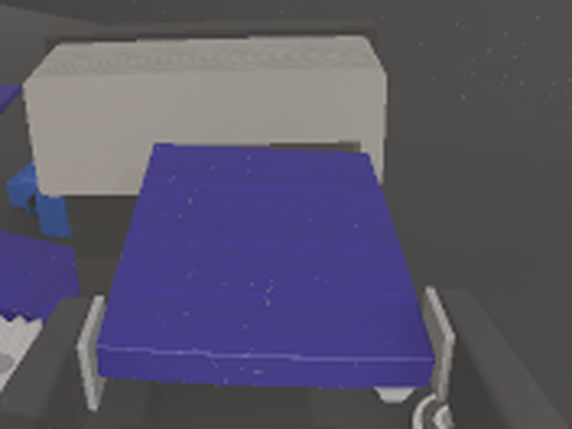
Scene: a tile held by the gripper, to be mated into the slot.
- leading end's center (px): [261, 159]
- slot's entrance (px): [261, 155]
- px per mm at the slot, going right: 3.8
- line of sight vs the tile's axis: 25 deg
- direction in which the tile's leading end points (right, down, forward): [-0.02, -0.38, 0.92]
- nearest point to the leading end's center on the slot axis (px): [262, 183]
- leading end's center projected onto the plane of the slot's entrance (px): [260, 133]
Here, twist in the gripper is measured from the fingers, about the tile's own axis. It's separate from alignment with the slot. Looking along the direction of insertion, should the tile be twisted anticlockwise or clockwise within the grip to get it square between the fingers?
anticlockwise
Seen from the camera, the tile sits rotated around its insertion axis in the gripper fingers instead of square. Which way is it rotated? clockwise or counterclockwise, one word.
clockwise
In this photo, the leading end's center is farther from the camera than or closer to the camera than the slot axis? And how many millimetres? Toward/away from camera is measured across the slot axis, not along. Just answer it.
closer, 6.4 mm
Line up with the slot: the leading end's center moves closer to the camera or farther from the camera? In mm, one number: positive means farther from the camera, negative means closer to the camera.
6.4
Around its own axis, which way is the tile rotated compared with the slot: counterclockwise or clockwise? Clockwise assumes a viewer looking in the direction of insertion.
clockwise
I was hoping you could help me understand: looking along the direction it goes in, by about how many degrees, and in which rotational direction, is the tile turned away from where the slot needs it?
4° clockwise
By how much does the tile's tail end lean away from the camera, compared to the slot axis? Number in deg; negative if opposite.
0
